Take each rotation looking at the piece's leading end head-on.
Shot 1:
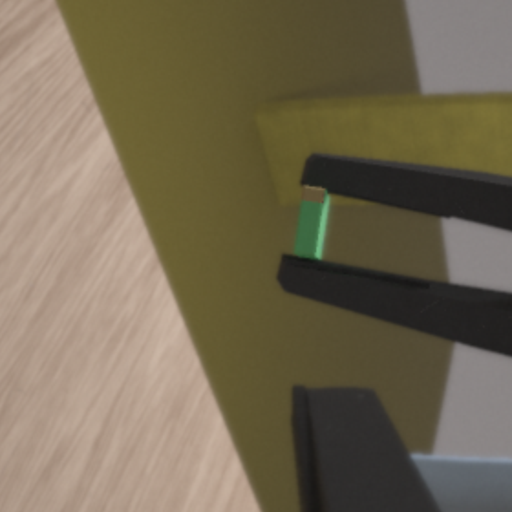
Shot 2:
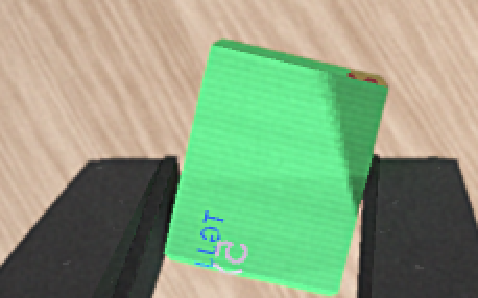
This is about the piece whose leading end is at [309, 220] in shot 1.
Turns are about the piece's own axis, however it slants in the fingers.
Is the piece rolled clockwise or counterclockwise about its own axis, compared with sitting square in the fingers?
counterclockwise
